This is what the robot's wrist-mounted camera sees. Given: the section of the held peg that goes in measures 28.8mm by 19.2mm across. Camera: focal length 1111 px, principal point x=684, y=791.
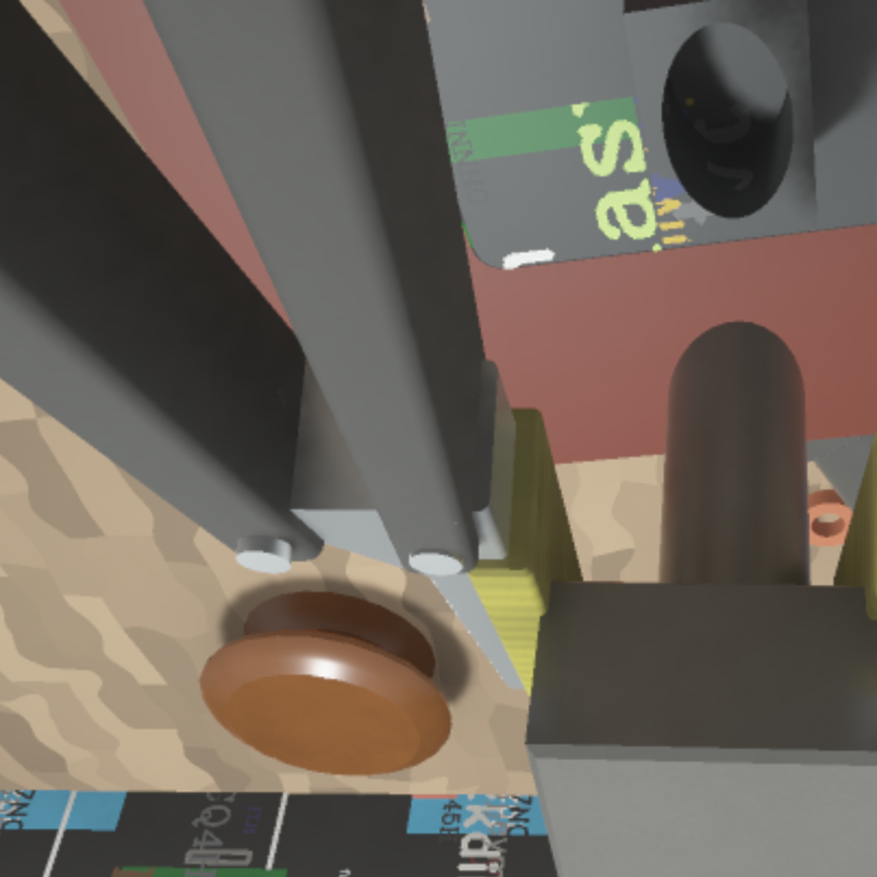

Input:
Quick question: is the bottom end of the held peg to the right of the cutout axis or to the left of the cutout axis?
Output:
right
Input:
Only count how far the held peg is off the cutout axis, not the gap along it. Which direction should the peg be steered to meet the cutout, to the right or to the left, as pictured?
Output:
It should be steered to the left.
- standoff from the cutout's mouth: 44 mm
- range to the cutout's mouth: 19.4 cm
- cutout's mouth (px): x=728, y=127
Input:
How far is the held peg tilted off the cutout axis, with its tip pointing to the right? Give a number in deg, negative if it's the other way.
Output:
0
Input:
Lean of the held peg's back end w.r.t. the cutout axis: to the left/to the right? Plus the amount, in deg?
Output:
0°
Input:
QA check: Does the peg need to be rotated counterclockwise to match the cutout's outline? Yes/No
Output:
Yes
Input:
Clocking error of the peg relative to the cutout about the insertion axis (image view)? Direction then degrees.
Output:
CW 8 deg
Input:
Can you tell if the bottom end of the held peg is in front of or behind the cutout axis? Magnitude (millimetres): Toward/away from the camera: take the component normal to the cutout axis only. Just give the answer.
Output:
13 mm behind
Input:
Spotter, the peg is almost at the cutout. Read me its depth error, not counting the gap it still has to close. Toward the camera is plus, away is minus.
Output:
-13 mm
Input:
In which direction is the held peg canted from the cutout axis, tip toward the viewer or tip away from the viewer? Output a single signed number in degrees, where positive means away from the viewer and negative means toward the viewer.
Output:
0
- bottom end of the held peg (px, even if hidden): x=735, y=403
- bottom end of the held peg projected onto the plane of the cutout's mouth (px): x=736, y=211
